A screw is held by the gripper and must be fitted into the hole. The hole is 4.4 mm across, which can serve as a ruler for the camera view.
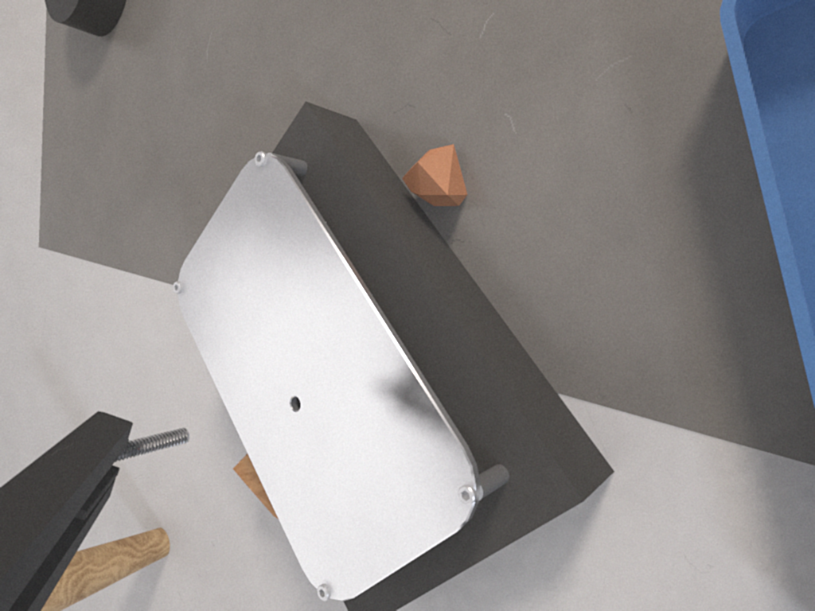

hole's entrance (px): [295, 403]
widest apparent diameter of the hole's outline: 15 px
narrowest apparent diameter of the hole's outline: 10 px

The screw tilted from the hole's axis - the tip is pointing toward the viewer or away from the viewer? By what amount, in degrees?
toward, 4.3°

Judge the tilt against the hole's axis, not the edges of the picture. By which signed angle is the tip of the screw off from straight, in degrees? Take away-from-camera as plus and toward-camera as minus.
-4.3°
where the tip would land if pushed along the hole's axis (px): [298, 407]

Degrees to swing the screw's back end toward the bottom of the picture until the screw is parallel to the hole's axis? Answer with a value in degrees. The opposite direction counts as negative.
-0.3
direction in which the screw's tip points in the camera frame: [0.65, -0.06, 0.76]

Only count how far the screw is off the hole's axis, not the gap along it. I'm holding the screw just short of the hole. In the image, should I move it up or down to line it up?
up
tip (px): [185, 435]
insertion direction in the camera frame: [0.60, -0.03, 0.80]
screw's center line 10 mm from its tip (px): [143, 445]

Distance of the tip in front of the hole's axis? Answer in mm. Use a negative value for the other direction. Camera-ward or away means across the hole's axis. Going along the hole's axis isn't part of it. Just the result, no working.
1.0
